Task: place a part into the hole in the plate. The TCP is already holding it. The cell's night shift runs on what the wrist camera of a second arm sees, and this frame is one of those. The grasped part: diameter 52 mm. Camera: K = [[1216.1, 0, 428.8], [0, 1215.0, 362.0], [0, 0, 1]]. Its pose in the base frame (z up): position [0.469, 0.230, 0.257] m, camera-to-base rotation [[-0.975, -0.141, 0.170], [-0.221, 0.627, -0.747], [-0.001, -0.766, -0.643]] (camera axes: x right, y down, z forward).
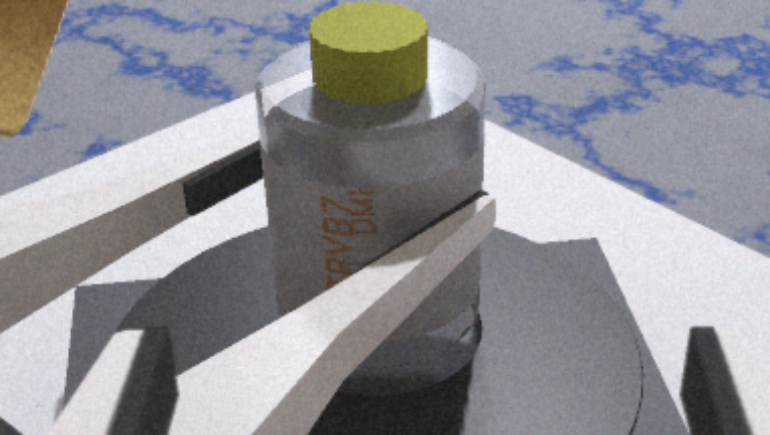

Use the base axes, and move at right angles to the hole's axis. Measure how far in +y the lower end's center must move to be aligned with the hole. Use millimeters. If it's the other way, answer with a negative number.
0
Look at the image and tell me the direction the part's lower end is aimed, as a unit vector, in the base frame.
[0.00, 0.00, -1.00]
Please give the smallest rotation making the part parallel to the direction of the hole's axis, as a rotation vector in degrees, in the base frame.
[0, 0, 0]
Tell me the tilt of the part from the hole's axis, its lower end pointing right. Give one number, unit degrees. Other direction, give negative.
0
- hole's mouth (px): (379,327)
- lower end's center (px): (378,307)
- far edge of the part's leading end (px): (377,254)
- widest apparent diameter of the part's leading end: 185 px
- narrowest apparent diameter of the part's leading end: 112 px
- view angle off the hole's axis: 52 degrees
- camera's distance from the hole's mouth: 32.0 cm
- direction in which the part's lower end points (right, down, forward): [0.00, 0.77, 0.64]
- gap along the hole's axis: 6 mm
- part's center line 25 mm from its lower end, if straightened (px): (376,227)
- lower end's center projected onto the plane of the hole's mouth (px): (379,327)
